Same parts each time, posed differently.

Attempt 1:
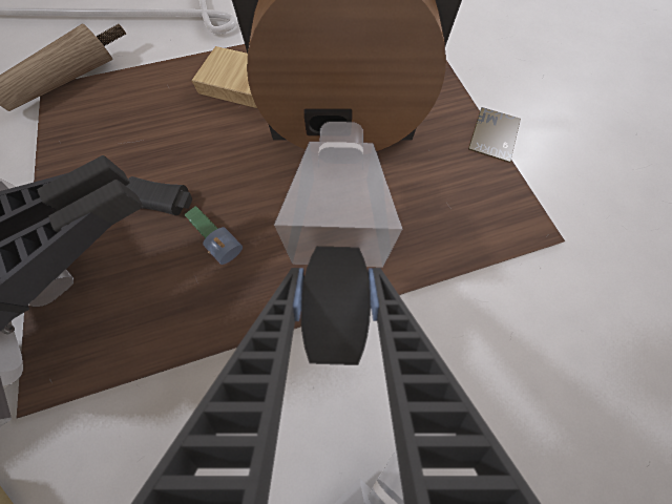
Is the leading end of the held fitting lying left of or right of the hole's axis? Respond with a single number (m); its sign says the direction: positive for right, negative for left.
0.0072

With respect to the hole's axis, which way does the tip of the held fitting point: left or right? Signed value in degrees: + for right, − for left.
2

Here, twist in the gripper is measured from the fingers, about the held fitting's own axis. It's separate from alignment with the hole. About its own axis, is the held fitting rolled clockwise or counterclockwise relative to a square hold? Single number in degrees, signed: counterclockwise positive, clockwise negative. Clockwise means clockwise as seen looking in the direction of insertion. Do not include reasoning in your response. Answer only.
0

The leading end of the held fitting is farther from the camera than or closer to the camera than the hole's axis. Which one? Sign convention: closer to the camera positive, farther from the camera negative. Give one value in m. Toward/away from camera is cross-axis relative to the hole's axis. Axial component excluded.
0.0154

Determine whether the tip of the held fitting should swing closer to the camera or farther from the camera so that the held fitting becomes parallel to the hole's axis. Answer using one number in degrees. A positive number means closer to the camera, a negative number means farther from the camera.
1

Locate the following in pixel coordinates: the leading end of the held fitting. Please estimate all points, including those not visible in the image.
[341, 130]

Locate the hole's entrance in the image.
[328, 124]

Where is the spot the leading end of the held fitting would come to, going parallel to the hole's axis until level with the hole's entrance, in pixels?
[341, 101]

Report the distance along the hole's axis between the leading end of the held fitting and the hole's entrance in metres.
0.0189 m

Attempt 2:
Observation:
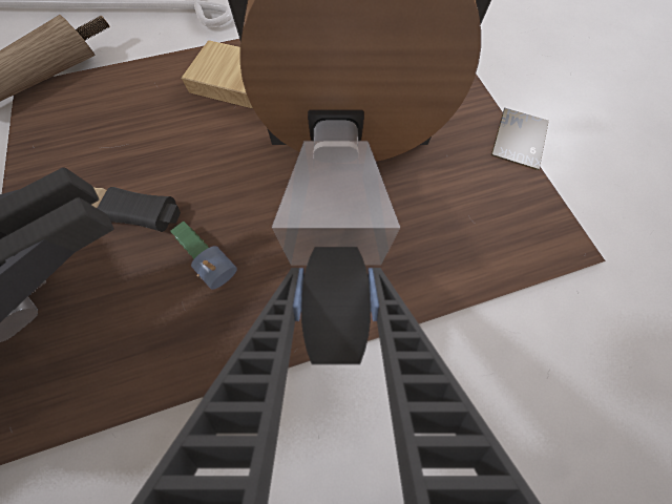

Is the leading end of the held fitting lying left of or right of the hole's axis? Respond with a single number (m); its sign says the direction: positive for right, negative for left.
0.0000

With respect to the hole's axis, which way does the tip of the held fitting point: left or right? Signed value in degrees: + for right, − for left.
0

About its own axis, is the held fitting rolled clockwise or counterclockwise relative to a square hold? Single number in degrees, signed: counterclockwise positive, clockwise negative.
0

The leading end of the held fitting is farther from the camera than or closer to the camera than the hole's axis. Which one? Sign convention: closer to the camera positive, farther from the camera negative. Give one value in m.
0.0000

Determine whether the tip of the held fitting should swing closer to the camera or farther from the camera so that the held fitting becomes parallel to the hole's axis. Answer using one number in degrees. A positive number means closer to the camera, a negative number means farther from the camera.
0

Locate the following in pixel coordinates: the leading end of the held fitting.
[336, 129]

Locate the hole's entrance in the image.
[336, 128]

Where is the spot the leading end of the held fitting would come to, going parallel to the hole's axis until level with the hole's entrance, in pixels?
[336, 128]

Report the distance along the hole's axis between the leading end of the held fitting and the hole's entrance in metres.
0.0001 m

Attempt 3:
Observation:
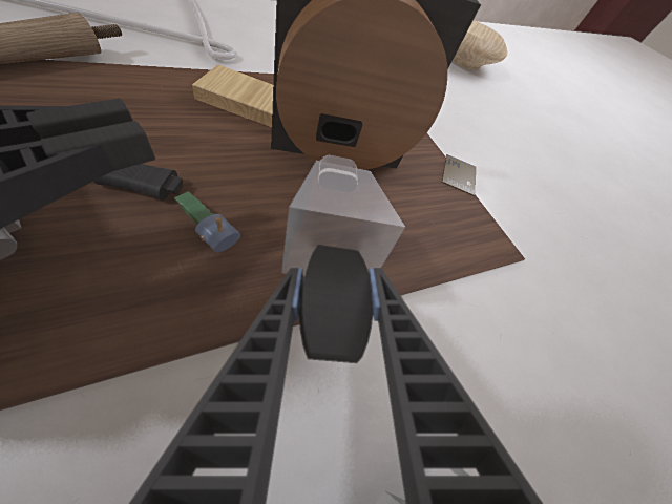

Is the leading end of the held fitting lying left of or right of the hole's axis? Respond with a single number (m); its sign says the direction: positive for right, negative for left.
-0.0020

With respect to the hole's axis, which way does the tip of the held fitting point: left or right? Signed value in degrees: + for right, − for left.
3

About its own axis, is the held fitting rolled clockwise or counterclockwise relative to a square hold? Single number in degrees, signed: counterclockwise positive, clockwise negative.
-12

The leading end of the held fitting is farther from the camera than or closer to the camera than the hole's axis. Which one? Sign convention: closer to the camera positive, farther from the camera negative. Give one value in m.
-0.0005

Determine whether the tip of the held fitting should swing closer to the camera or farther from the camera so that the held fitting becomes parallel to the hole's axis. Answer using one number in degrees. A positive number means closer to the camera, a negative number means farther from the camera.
6

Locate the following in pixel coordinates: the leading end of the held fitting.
[338, 165]

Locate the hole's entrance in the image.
[338, 132]

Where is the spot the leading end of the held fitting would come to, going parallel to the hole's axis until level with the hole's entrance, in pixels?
[335, 133]

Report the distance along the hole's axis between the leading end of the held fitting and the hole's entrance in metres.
0.0293 m

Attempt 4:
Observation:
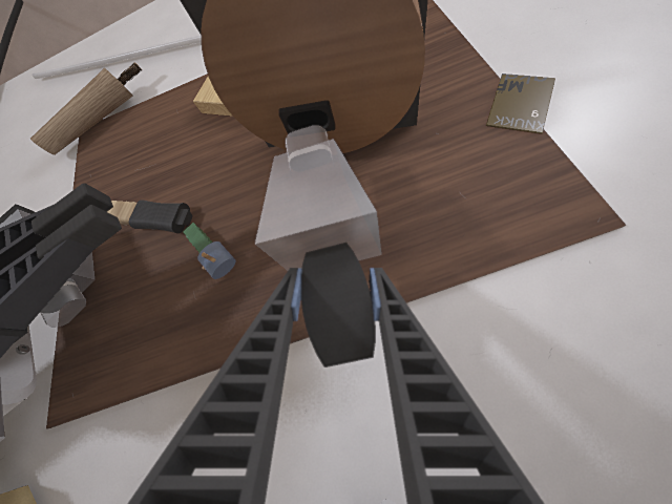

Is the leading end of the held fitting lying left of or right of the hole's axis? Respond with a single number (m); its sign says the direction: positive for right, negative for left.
-0.0006

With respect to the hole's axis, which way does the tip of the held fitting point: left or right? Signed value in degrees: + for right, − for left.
-10

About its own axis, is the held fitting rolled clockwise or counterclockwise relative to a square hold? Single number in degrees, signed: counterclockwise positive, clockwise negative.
11

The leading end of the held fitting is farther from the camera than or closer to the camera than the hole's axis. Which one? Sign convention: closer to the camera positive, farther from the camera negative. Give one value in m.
0.0020

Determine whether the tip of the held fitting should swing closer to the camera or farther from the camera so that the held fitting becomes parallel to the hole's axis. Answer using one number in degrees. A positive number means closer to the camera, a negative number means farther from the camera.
4

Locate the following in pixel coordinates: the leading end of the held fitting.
[305, 136]

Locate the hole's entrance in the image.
[307, 122]

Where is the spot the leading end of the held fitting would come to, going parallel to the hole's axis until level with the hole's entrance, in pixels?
[306, 118]

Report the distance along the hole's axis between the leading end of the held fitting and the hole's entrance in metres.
0.0118 m
